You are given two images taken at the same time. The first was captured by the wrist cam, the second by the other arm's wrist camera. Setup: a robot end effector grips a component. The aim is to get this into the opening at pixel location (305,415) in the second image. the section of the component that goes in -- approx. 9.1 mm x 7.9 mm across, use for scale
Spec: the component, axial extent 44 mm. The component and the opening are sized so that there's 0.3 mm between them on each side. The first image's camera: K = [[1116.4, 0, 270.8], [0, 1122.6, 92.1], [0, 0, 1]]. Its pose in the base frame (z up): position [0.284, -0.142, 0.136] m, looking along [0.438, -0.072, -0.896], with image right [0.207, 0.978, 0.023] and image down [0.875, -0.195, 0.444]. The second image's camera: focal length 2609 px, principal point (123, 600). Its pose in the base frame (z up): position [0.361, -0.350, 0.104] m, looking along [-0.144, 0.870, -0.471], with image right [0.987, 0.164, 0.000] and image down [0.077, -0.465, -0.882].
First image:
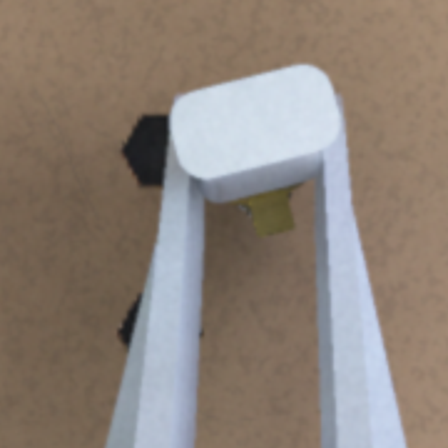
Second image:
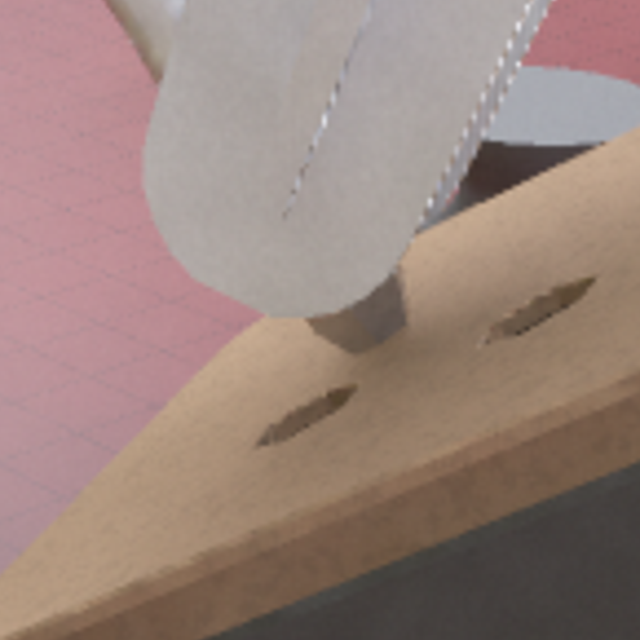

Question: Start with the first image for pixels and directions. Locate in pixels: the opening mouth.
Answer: (162, 149)
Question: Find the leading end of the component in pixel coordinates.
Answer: (260, 180)
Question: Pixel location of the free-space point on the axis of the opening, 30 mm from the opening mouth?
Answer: (139, 127)
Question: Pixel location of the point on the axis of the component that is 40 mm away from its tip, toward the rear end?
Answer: (255, 129)
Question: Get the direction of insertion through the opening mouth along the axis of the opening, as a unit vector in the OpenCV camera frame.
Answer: [-0.03, 0.12, 0.99]
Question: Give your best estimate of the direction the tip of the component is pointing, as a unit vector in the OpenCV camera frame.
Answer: [0.00, 0.18, 0.98]
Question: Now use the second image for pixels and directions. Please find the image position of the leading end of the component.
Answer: (382, 335)
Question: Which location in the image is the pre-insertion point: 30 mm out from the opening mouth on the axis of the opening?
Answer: (109, 75)
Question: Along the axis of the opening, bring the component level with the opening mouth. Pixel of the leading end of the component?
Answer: (387, 345)
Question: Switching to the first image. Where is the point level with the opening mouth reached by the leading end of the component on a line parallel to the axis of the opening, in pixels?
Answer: (260, 180)
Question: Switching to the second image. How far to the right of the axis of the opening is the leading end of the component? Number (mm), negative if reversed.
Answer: 8.3
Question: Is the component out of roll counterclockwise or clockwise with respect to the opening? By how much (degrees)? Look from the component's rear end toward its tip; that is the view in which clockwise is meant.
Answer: counterclockwise, 14.4 degrees
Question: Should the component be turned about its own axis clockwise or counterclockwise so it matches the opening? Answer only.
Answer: clockwise
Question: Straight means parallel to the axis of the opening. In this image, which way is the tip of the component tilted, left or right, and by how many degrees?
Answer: Right, 3.9 degrees
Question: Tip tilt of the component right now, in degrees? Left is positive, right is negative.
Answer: -3.9°
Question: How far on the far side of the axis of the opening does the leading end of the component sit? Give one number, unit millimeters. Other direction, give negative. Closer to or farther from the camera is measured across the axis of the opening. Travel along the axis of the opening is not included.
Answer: 8.7
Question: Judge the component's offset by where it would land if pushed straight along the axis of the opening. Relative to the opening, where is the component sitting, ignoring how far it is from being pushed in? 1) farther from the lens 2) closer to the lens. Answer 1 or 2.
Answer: 1
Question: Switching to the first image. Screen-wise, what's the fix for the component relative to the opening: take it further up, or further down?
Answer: Take it further up on the screen.
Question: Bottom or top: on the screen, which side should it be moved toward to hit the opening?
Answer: top
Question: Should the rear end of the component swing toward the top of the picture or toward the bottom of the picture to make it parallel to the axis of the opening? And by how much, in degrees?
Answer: down, 3.6 degrees
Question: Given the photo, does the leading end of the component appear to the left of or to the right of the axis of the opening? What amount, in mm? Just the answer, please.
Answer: right, 11.5 mm
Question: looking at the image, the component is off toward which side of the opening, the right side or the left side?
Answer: the right side
